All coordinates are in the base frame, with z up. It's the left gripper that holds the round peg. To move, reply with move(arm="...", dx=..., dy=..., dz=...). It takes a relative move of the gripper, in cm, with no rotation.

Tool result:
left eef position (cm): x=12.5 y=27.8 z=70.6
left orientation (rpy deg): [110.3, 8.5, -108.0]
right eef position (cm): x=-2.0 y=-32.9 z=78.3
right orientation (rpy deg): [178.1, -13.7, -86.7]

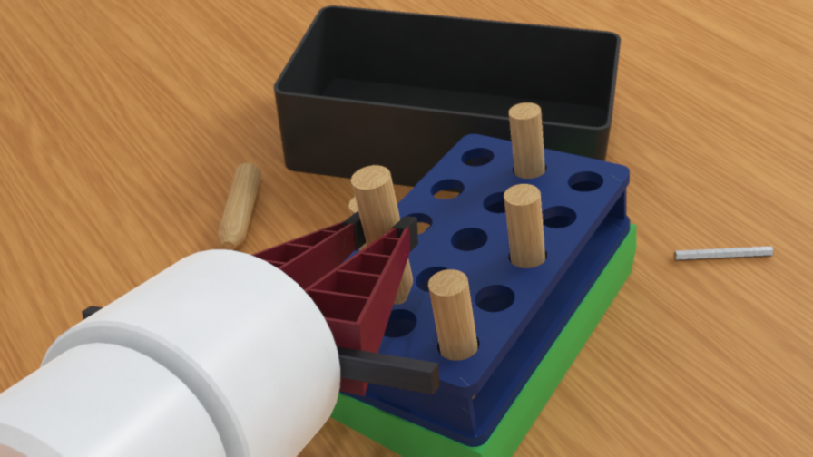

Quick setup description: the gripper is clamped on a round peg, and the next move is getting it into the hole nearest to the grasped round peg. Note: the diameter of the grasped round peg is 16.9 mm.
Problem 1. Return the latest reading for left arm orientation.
[110.3, 8.5, -108.0]
